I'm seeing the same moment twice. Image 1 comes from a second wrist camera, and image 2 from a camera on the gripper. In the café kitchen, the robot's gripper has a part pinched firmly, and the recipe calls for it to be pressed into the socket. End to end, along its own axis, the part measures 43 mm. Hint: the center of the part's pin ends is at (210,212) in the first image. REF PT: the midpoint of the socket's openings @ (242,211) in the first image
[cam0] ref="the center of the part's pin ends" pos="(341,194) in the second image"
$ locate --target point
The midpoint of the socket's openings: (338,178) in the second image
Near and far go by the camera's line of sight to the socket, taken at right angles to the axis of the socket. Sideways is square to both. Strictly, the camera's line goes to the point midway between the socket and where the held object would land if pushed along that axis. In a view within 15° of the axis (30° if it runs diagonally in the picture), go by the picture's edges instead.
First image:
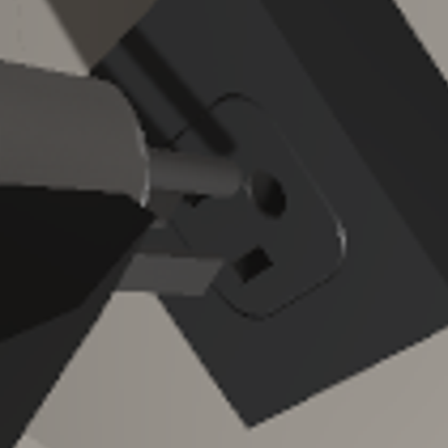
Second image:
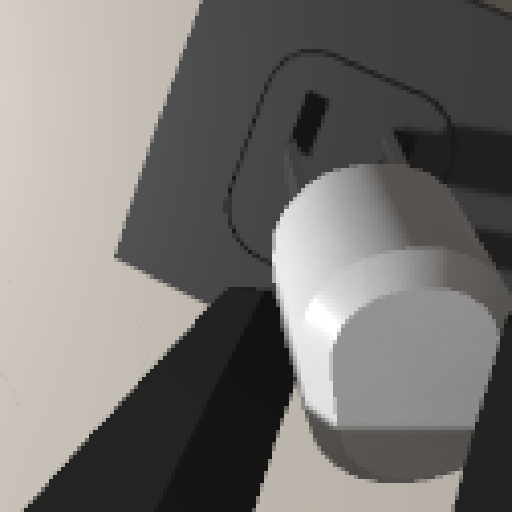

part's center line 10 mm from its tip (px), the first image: (150,205)
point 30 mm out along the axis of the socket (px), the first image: (80,310)
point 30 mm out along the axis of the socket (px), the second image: (279,214)
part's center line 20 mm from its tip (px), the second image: (371,272)
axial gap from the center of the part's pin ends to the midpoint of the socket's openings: 5.4 mm
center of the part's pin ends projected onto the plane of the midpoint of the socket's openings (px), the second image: (350,188)
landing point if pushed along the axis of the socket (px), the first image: (237,196)
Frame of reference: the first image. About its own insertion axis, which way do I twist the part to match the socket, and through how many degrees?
Clockwise, through 24 degrees.
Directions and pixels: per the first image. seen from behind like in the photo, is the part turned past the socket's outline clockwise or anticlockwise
anticlockwise
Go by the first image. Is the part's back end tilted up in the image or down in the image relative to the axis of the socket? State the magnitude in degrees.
27 degrees up
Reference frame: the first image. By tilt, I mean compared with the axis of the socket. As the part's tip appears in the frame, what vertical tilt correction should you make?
Tip tilted up
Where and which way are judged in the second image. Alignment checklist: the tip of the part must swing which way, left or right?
right
